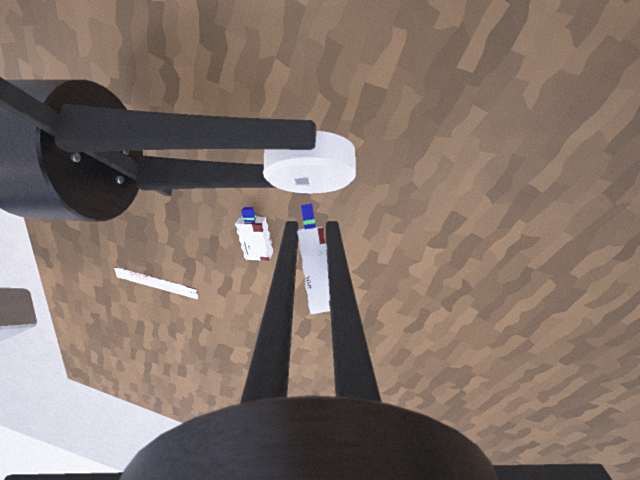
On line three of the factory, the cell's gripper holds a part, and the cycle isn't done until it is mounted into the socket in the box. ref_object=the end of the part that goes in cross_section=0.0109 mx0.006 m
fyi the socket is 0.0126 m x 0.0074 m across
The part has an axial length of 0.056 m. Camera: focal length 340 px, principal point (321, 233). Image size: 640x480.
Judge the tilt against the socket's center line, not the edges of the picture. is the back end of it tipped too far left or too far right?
right

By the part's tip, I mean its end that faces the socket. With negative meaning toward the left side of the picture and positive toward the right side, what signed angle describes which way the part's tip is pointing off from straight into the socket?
-9°

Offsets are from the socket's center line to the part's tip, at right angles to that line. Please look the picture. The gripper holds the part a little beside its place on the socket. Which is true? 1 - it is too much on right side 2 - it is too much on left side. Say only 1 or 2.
1

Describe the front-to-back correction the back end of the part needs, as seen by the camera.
Leaning toward the camera

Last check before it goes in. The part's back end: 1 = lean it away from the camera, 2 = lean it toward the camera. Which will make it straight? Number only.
2

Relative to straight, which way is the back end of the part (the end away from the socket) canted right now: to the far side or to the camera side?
Far side
